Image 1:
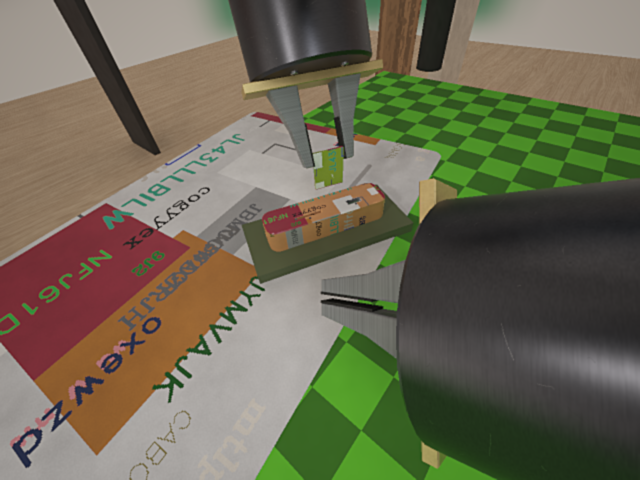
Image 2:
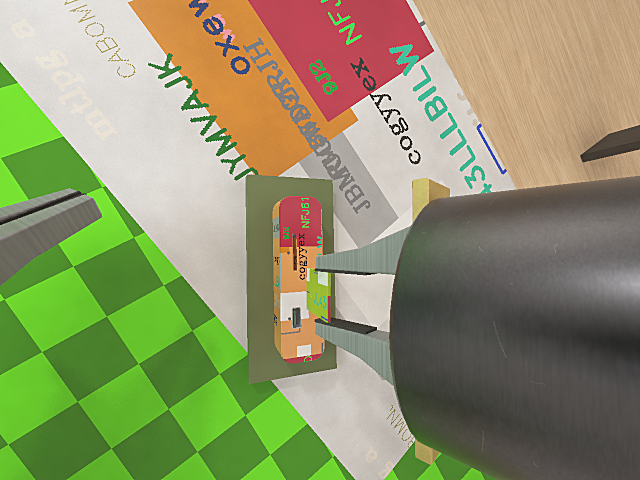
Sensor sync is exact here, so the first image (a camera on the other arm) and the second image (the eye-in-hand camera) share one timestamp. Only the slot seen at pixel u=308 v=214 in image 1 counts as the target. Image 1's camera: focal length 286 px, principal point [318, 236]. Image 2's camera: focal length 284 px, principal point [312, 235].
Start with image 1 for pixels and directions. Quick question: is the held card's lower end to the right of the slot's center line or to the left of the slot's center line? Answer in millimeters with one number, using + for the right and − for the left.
19

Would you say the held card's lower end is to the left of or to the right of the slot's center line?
Right

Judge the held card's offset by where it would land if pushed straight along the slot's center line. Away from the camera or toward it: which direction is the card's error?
Away from the camera.

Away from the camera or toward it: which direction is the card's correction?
Toward the camera.

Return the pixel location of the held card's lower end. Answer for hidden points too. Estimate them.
[329, 185]

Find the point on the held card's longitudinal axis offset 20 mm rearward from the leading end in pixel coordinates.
[328, 164]

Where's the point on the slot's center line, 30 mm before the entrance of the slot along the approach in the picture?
[305, 186]

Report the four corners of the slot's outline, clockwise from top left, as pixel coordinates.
[294, 218], [320, 209], [321, 211], [295, 219]

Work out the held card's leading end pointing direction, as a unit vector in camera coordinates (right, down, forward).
[0.05, 0.69, 0.72]

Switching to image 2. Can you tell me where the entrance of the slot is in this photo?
[295, 252]

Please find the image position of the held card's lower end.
[308, 288]

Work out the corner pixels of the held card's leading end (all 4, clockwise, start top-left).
[306, 267], [309, 267], [309, 308], [306, 309]

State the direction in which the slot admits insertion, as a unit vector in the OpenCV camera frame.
[-0.33, 0.04, 0.94]

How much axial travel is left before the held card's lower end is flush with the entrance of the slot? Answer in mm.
24 mm

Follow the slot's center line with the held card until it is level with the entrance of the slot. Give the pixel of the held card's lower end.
[296, 283]

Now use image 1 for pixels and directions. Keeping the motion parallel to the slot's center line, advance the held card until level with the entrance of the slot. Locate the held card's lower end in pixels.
[329, 207]
